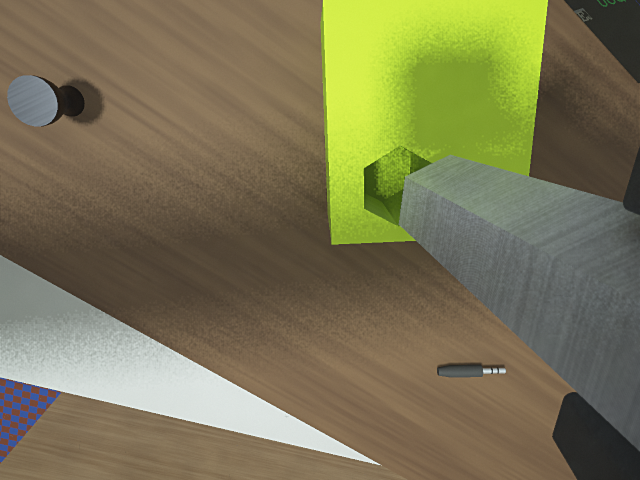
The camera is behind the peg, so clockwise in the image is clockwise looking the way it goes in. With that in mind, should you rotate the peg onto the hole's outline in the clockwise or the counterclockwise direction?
Rotate it in the counterclockwise direction.
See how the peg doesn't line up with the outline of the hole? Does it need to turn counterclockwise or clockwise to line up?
counterclockwise
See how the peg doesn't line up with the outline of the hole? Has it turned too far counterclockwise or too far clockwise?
clockwise
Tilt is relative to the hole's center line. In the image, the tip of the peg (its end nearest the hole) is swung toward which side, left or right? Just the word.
left
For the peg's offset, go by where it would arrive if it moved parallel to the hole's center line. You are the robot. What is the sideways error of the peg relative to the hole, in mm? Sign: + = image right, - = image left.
+8.8 mm
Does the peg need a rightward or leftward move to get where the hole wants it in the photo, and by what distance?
Leftward, 8.8 mm
